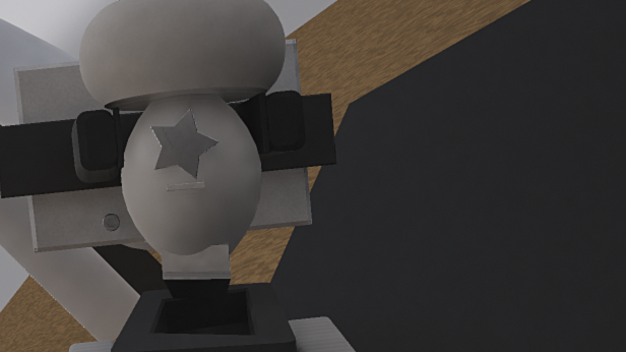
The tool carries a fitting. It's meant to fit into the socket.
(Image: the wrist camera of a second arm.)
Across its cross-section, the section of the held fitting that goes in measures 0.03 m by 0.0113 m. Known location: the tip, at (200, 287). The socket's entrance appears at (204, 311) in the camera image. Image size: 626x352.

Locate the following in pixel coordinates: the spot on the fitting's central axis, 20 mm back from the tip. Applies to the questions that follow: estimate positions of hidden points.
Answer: (191, 178)

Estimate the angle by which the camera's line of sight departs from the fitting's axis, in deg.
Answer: 79.9°

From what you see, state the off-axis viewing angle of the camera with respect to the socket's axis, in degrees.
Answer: 77.9°

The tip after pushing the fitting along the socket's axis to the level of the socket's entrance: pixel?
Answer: (201, 296)

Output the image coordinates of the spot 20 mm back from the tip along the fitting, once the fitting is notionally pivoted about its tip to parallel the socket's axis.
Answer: (191, 178)

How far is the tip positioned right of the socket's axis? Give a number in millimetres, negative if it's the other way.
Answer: -0.2

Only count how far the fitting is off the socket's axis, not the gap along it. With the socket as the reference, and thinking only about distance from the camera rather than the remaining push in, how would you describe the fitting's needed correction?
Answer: Closer to the camera

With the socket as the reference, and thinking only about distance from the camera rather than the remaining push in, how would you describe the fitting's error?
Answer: Further from the camera than the target
